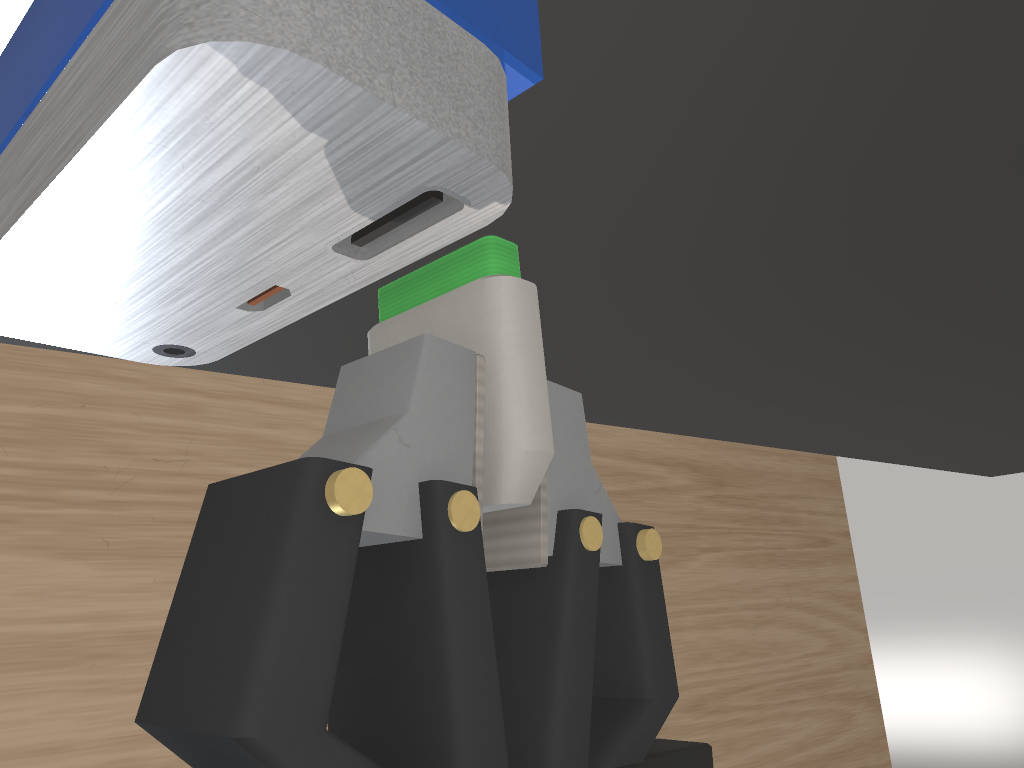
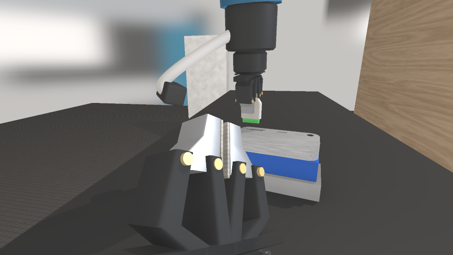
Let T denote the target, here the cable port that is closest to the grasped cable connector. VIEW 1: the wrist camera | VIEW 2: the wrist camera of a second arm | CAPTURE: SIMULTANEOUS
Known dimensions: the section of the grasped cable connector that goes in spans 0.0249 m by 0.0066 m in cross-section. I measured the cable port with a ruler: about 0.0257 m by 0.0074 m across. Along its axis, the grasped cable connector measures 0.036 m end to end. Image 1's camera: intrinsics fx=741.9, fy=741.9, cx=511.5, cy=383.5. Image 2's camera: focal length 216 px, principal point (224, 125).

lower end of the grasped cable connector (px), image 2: (250, 122)
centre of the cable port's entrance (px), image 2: (256, 129)
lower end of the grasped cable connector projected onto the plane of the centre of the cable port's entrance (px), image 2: (250, 128)
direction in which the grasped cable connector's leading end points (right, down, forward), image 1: [-0.09, -0.96, 0.25]
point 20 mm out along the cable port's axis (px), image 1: (396, 348)
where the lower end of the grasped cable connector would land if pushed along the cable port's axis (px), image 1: (442, 211)
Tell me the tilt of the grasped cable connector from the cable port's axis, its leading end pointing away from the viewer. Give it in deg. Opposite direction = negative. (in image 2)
-3
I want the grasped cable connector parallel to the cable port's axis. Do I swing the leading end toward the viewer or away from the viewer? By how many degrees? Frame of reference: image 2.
away, 3°
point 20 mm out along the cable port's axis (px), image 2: (256, 116)
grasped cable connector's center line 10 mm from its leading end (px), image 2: (251, 115)
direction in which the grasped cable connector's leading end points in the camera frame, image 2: [-0.01, 0.97, 0.23]
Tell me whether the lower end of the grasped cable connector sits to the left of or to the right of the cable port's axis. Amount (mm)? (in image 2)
left, 7.9 mm
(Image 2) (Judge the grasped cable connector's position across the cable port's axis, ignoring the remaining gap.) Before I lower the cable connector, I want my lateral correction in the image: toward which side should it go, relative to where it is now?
The right.
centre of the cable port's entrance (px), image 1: (394, 228)
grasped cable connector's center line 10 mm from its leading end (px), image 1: (448, 332)
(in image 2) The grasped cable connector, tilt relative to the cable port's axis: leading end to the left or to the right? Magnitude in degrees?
left, 1°
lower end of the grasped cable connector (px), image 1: (444, 268)
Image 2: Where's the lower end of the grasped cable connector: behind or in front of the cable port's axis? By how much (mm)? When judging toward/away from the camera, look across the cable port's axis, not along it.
behind, 4.2 mm
